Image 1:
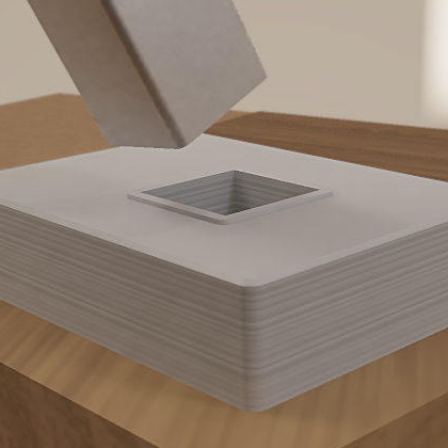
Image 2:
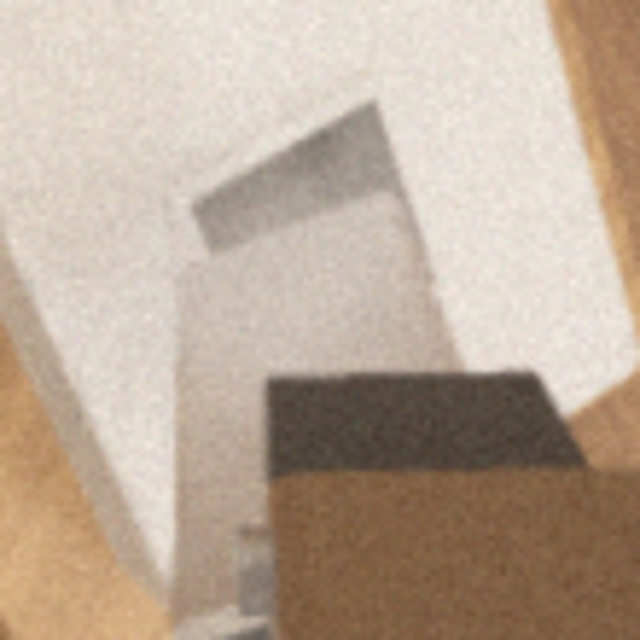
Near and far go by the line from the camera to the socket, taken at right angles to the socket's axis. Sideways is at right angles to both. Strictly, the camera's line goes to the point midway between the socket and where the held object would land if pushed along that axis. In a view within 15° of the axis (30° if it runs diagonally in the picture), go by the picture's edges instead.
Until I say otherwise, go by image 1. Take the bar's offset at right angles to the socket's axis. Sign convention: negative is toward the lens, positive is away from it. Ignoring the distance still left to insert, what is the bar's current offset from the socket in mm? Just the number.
-8.3
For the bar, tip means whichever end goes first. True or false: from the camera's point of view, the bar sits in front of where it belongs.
True
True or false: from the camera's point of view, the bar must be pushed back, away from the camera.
True
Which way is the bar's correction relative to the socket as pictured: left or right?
Right
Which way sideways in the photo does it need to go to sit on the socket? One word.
right
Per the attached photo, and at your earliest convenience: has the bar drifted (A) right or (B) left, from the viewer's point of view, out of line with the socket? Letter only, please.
B
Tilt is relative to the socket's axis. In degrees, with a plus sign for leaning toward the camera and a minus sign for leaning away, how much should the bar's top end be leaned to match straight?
-12°
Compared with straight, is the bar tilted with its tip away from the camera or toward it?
It's tilted with its tip away from the camera.
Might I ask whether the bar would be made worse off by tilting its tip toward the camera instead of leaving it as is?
No
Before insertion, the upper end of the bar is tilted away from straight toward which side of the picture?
Left
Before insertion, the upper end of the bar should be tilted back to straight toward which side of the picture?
Right
